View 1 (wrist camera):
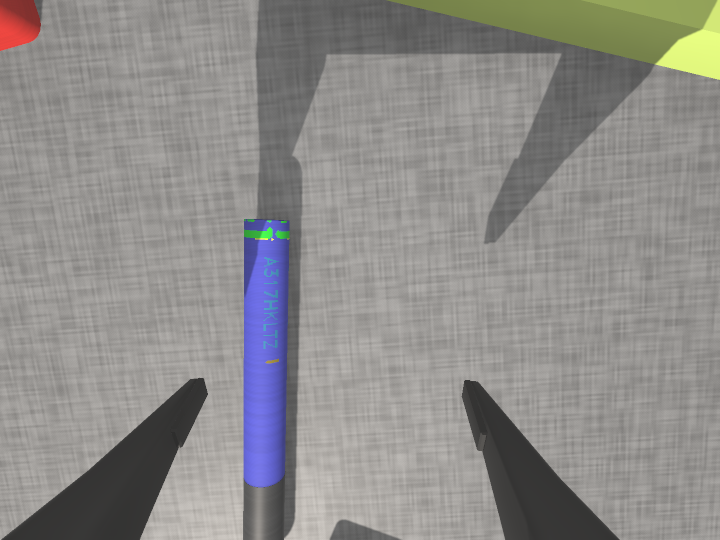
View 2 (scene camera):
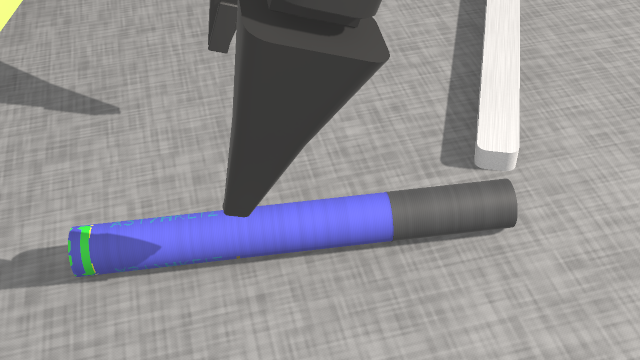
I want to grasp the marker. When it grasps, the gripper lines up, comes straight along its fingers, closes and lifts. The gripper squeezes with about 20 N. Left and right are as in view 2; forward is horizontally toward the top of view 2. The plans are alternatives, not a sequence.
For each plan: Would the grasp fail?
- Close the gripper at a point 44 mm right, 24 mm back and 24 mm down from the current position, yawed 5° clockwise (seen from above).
No
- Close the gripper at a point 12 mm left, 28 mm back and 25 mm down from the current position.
No
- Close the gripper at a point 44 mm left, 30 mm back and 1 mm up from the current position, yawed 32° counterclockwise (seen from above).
Yes
